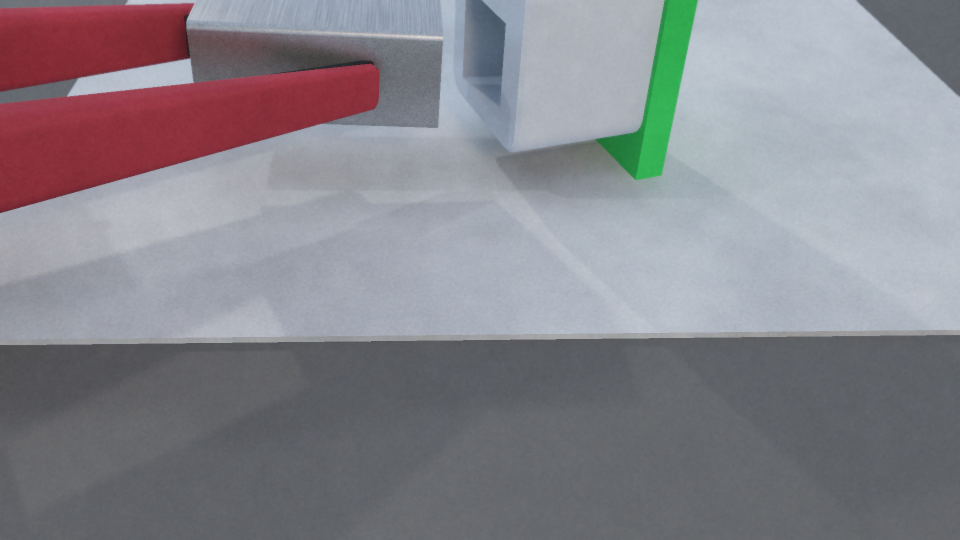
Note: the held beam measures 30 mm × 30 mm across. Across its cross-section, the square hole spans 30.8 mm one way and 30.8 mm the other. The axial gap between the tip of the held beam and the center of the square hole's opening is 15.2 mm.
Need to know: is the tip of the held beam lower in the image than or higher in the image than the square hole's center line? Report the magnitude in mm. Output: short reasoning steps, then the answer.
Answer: Tip at [438, 61], square hole at [482, 52]
Gap along the axis ≈ 15.2 mm
Pushed straight in, it lands at [485, 55]
Its miss has a component of 3.8 px toward the bottom of the picture
Scale that way ≈ 3.37 px/mm
Offset = 3.8 / 3.37 = 1.1 mm
=> 1.1 mm lower
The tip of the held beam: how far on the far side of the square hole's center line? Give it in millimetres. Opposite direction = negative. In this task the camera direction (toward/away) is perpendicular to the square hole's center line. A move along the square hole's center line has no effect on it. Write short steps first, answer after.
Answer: Tip at [438, 61], square hole at [482, 52]
Gap along the axis ≈ 15.2 mm
Pushed straight in, it lands at [485, 55]
Its miss has a component of 2.8 px nearer to the camera
Scale that way ≈ 1.2 px/mm
Offset = 2.8 / 1.2 = 2.3 mm
=> -2.3
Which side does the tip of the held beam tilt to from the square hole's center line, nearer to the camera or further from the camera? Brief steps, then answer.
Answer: If it were straight, the held beam would be seen about 71° from end-on
It's seen about 87° from end-on
Its back end leans 87 - 71 = 16° further from the camera, so its tip points nearer to the camera
=> nearer
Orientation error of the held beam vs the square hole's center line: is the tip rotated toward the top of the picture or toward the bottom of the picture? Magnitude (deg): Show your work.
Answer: Tip at [438, 61]
50 mm back along its center line: [267, 54]
If it were straight, that would be at [270, 82]
The difference has a component of 29.0 px toward the top of the picture
At about 3.61 px/mm, that's 29.0 / 3.61 = 8.0 mm
Its back end leans asin(8.0 / 50) = 9° that way, so its tip points toward the bottom of the picture
=> 9° down
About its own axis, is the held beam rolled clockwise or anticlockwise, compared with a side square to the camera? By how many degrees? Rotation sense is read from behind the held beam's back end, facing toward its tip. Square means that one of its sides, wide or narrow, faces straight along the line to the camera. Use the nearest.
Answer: 24° clockwise
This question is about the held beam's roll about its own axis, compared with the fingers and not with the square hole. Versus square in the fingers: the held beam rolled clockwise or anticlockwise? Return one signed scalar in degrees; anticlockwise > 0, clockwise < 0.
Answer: -3
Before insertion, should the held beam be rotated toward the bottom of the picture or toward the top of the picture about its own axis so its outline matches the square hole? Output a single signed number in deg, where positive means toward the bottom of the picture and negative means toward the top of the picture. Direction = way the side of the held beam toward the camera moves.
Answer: 0
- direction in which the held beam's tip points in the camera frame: [0.99, 0.02, 0.10]
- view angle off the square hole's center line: 69°
